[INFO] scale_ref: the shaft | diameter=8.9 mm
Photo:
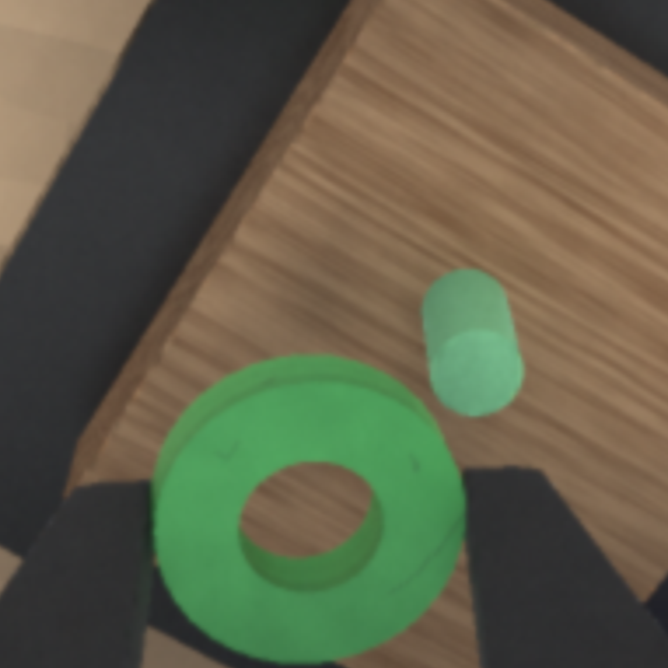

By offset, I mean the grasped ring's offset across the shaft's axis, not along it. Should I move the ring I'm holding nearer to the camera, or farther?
I should move it farther.
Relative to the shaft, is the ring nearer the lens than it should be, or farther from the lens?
Nearer
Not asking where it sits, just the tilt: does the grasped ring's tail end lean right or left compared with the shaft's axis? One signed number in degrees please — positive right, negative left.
7.1
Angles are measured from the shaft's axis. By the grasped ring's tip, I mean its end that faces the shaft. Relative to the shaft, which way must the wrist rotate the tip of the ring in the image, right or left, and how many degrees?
Right, 7.1 degrees
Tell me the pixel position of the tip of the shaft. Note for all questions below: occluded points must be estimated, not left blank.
(477, 375)
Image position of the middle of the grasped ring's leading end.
(301, 494)
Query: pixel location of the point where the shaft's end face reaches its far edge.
(480, 412)
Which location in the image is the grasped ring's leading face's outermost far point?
(318, 624)
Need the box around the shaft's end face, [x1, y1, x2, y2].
[436, 337, 517, 412]
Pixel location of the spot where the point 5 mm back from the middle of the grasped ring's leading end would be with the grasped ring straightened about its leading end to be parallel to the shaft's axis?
(301, 527)
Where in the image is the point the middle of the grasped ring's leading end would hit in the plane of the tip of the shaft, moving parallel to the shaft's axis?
(305, 240)
